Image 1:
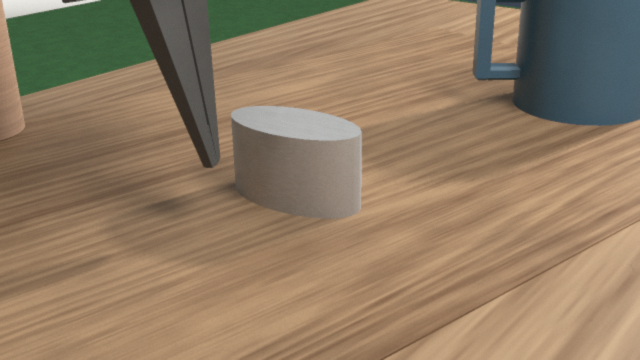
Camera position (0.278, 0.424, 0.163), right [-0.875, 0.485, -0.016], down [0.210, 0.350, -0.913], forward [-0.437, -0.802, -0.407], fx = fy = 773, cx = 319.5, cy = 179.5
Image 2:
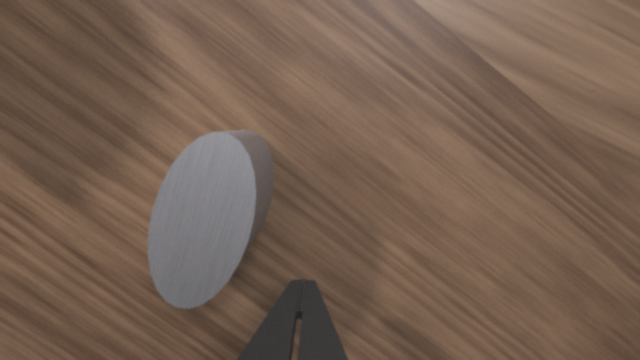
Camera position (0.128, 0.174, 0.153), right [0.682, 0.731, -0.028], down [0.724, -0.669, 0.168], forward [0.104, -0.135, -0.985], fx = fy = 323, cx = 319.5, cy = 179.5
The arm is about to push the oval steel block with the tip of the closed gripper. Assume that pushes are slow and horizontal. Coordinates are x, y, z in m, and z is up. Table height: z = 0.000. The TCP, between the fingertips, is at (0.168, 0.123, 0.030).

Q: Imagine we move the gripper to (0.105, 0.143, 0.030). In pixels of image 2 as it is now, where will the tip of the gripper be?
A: (228, 135)

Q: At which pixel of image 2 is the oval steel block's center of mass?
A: (218, 210)

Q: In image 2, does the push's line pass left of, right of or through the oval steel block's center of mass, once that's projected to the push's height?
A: Right of it

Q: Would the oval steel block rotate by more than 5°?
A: Yes

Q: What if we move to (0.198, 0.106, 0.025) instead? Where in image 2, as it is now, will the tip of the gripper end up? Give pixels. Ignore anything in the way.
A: (324, 348)
